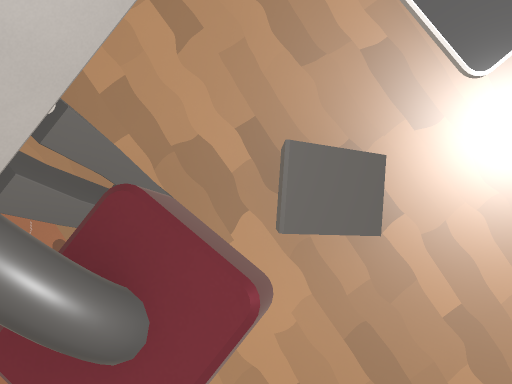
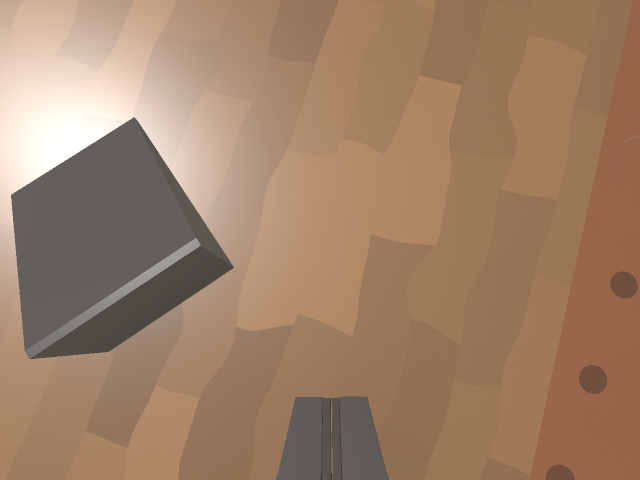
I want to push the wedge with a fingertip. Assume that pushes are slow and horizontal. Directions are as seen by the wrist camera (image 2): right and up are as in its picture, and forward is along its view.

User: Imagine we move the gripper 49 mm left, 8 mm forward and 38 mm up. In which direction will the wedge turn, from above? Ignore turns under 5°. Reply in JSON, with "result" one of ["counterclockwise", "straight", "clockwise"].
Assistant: {"result": "straight"}
